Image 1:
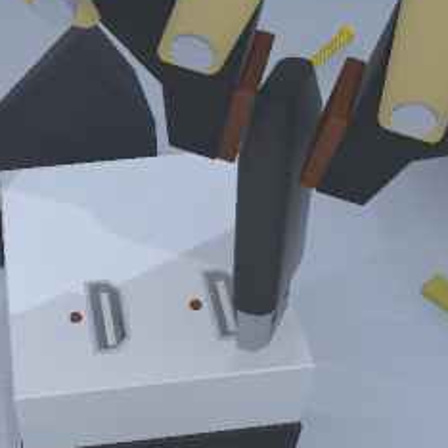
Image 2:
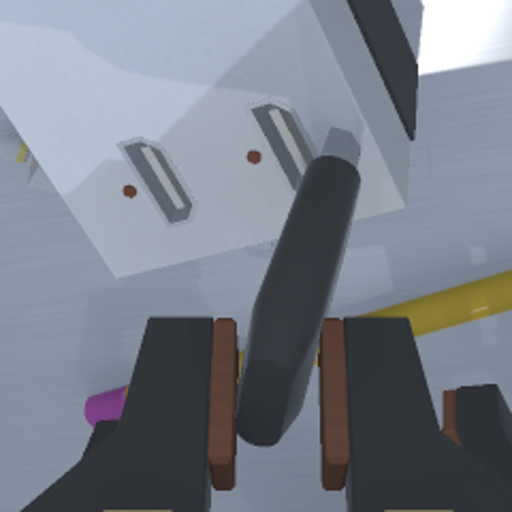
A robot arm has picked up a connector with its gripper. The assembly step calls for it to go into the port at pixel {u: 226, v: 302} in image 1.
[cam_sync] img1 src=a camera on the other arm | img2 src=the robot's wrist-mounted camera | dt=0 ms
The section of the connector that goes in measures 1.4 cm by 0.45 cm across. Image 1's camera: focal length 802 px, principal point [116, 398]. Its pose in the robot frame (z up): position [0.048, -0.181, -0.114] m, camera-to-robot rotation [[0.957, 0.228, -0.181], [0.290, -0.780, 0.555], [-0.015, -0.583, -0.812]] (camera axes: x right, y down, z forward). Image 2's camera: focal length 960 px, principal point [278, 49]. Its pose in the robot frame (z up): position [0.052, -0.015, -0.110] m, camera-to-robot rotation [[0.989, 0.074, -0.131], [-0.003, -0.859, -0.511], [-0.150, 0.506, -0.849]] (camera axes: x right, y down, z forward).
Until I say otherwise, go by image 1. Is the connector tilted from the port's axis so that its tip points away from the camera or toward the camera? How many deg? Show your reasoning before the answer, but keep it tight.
Tip at [264, 322]
30 mm back along its center line: [278, 156]
If it were straight, that would be at [295, 168]
The difference has a component of 11.0 px away from the camera
At about 4.89 px/mm, that's 11.0 / 4.89 = 2.2 mm
Its rear end leans asin(2.2 / 30) = 4° that way, so its tip points toward the camera
=> Toward, 4°

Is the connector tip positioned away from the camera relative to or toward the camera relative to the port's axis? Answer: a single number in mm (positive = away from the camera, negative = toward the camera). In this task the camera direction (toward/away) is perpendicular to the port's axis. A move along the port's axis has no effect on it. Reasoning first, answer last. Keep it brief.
Image 1: tip at [264, 322], port at [226, 302]
Image 2: tip at [338, 173], port at [289, 146]
Let g be the gap along the axis, d the offset away from image 1's camera, and s the offset to the right in image 1
s ≈ 6.4 mm
In image 1 it looks -2.4 mm out along the axis: 0.68 g + 0.73 d - 0.03 s = -2.4
In image 2 it looks 1.9 mm out along the axis: 0.61 g - 0.77 d - 0.21 s = 1.9
Solving: g = 0.7 mm, d = -3.7 mm
=> -3.7

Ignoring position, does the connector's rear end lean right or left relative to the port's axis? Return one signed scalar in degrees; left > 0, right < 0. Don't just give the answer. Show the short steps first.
Tip at [264, 322]
30 mm back along its center line: [278, 156]
If it were straight, that would be at [295, 168]
The difference has a component of 18.5 px left
At about 7.8 px/mm, that's 18.5 / 7.8 = 2.4 mm
Its rear end leans asin(2.4 / 30) = 5° that way, so its tip points right
=> 5

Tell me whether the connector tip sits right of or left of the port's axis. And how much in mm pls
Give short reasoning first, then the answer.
Tip at [264, 322], port at [226, 302]
Gap along the axis ≈ 0.7 mm
Pushed straight in, it lands at [263, 325]
Its miss has a component of 40.2 px right
Scale that way ≈ 6.24 px/mm
Offset = 40.2 / 6.24 = 6.4 mm
=> Right, 6.4 mm

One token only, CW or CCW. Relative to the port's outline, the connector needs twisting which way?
CCW

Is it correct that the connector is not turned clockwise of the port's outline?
No
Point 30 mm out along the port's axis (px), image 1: [248, 149]
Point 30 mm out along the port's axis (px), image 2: [249, 313]
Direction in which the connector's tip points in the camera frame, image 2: [0.23, -0.44, 0.87]
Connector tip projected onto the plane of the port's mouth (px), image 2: [338, 170]

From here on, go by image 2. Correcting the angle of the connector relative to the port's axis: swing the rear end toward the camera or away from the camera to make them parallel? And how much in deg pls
Away, 3°

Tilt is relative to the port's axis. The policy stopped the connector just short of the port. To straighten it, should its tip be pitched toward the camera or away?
Its tip should be pitched toward the camera.
